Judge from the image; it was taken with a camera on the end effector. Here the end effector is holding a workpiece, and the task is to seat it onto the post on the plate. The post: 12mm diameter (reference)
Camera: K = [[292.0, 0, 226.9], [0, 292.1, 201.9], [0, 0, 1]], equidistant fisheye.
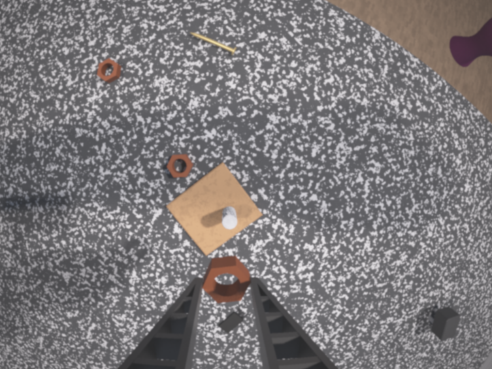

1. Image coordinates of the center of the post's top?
(229, 222)
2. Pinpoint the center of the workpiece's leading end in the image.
(226, 273)
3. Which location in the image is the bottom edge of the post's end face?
(229, 229)
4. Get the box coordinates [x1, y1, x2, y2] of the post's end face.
[222, 215, 237, 229]
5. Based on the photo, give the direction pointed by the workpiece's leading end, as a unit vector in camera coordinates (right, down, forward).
[-0.02, -0.29, 0.96]
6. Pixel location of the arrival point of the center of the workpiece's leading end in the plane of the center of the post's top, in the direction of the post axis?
(225, 225)
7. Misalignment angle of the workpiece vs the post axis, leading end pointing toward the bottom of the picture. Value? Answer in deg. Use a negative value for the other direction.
-6.3
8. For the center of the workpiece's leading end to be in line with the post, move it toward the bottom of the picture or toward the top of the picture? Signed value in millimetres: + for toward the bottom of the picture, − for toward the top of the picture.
-3
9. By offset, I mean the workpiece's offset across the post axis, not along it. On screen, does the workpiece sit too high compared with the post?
No
